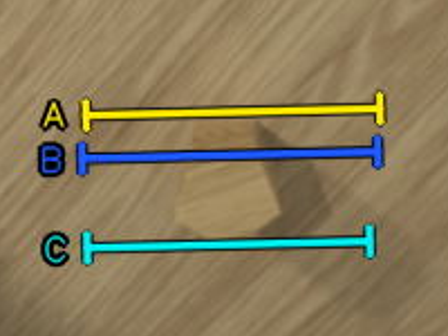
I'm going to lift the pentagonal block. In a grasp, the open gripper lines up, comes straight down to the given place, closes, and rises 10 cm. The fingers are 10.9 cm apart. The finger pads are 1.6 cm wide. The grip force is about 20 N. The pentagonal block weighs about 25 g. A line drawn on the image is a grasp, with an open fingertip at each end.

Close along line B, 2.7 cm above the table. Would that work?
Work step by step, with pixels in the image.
Open fingertips: (82, 158) and (377, 151)
Way in: clear.
The fingers overlap it by 1.7 cm from their tips.
Width at the pads: 3.1 cm
Once gripped, the pads press on it about 20° from head-on.
Weight: about 25 g
Center of mass: (226, 177), 1.1 cm horizontally from the middle of where it's gripped
The pads can hold that.
Answer: Yes.
